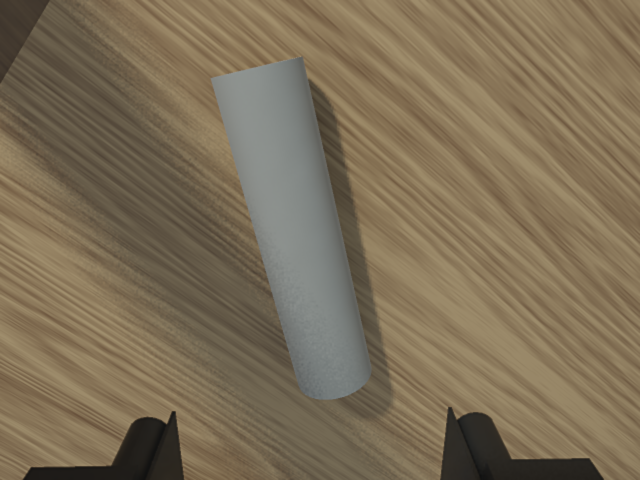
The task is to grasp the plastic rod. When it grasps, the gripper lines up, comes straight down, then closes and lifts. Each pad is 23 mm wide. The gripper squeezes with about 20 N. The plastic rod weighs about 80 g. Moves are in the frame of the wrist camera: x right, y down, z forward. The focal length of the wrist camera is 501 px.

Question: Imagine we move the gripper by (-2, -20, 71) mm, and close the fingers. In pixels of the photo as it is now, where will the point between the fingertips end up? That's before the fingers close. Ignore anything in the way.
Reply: (310, 316)

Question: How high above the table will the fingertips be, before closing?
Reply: 22 mm

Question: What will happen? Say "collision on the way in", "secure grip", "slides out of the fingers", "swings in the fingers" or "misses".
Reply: slides out of the fingers

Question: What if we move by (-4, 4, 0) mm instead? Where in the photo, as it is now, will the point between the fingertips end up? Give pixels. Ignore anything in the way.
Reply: (296, 467)

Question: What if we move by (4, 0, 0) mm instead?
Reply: (328, 449)

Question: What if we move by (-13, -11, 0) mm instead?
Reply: (259, 402)

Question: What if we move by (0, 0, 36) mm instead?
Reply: (314, 399)

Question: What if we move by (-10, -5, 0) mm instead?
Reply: (271, 428)
